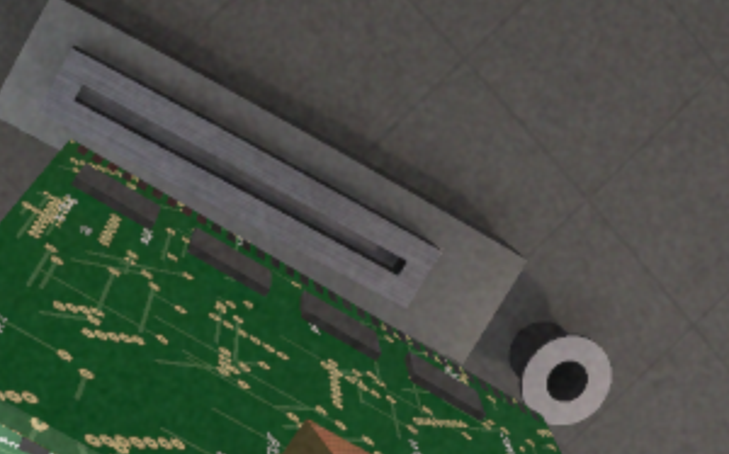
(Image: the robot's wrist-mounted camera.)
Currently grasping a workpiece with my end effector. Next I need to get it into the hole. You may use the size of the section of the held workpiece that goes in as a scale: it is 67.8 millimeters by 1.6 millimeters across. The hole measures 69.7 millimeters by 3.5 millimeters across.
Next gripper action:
Tilt the workpiece's tail end 6 deg right, pivoting on its leading end. Move the workpiece 1.8 mm left and 3.0 mm down in the image. Then slide it straight in.

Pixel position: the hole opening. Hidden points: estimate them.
x=245, y=182

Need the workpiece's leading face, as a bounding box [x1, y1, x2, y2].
[73, 143, 533, 419]

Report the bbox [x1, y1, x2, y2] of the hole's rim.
[73, 84, 407, 276]

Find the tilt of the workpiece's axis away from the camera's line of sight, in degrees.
18 deg

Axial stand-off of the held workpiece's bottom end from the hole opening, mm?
Hard to tell when looking along the axis: about 62 to 85 mm. A look from the side would help.

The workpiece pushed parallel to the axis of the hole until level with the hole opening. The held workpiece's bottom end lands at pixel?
x=254, y=166
